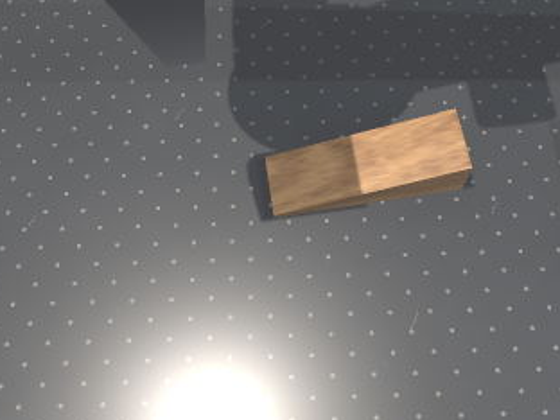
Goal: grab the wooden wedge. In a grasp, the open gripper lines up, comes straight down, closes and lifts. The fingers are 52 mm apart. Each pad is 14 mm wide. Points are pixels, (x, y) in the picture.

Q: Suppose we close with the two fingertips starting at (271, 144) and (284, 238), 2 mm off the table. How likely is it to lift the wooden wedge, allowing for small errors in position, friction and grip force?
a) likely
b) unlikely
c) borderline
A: a
